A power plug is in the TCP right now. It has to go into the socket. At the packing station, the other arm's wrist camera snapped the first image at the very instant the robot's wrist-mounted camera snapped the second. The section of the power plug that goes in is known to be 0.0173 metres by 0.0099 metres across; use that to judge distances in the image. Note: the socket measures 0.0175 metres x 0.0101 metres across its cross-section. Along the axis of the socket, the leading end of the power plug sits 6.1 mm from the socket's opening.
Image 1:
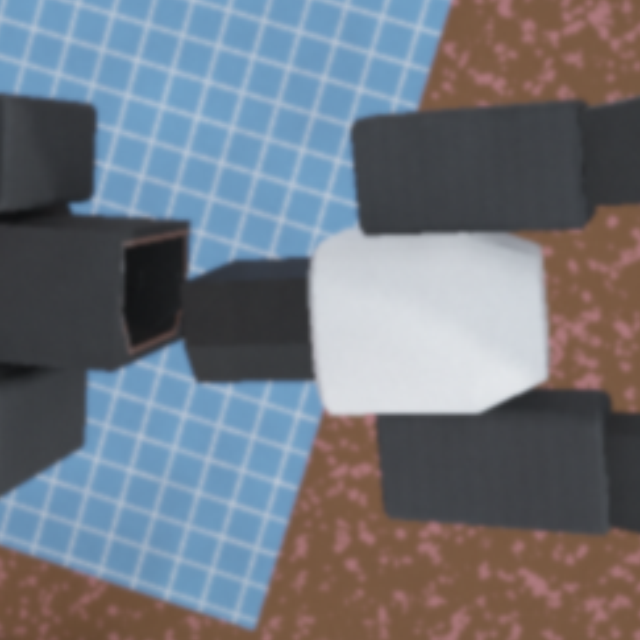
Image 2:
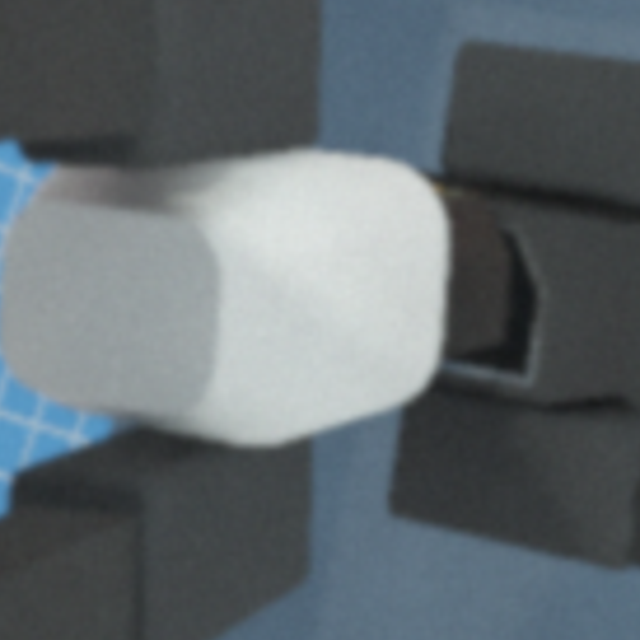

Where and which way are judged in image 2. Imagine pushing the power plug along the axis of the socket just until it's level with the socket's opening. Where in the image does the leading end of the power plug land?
(441, 254)
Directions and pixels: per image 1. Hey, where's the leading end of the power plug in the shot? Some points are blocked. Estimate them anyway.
(210, 320)
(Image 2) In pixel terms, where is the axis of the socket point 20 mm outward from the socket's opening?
(283, 288)
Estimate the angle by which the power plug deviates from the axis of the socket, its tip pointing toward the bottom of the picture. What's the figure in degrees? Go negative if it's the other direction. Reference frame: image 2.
-6
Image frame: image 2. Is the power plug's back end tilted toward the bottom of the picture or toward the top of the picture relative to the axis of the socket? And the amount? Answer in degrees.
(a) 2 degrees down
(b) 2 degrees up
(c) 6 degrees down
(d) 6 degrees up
c
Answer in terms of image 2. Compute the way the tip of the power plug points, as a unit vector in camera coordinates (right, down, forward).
[0.40, 0.02, 0.91]
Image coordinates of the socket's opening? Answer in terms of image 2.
(430, 288)
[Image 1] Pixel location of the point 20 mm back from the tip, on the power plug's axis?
(410, 313)
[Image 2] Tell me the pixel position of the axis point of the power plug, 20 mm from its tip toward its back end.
(236, 283)
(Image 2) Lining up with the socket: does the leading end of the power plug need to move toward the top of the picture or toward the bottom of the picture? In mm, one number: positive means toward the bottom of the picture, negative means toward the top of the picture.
2.5
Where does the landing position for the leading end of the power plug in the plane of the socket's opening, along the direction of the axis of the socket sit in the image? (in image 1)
(152, 315)
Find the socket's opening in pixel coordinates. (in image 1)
(155, 289)
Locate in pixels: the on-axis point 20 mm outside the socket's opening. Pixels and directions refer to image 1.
(348, 304)
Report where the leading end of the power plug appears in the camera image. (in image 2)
(400, 253)
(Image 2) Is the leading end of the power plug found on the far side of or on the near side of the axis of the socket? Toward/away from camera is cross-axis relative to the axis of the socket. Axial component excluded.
Near side
